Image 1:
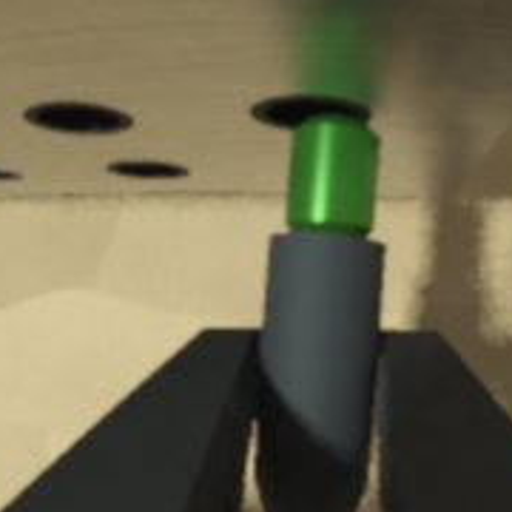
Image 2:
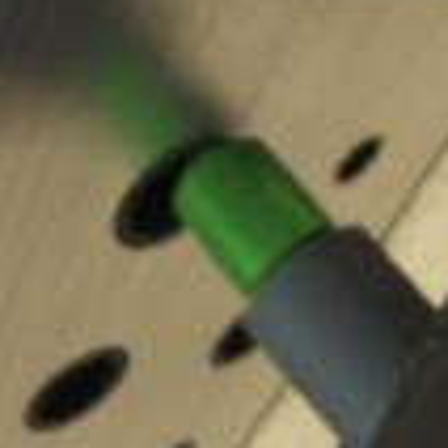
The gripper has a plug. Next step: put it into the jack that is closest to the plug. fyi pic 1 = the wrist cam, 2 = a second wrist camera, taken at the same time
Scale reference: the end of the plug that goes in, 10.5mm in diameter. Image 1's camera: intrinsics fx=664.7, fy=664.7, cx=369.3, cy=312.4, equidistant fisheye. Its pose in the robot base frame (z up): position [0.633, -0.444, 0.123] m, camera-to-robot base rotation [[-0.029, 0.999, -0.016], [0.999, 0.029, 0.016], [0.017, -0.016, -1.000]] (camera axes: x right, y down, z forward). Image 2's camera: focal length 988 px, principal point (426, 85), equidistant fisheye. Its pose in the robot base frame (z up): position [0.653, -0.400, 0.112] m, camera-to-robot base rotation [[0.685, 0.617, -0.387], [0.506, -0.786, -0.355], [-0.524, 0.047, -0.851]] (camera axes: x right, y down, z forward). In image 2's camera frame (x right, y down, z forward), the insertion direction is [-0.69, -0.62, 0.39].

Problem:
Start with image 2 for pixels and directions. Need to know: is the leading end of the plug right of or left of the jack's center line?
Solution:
right
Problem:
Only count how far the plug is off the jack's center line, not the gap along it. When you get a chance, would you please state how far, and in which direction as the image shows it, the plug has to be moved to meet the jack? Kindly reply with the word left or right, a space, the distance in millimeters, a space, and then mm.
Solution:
left 4 mm
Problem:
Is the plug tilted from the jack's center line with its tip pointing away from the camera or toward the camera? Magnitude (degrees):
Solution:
toward, 2 degrees
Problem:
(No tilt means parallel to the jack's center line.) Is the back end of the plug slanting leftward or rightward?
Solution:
It slants leftward.
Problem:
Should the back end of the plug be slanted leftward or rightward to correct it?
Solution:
It should be slanted rightward.
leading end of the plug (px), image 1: (337, 124)
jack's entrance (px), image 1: (310, 114)
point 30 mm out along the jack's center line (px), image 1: (301, 379)
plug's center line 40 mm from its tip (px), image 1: (311, 465)
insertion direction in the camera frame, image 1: [0.03, -1.00, 0.02]
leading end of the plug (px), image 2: (212, 167)
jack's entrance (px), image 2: (176, 193)
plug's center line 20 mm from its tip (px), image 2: (351, 331)
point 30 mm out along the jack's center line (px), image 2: (399, 441)
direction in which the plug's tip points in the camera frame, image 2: [-0.66, -0.65, 0.37]
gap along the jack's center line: 0 mm
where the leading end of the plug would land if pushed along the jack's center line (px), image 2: (210, 165)
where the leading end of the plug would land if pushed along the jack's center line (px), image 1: (337, 122)
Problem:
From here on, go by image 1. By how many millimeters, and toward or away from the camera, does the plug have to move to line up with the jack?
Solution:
2 mm toward the camera.
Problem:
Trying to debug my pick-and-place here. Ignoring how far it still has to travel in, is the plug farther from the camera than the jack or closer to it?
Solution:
Farther
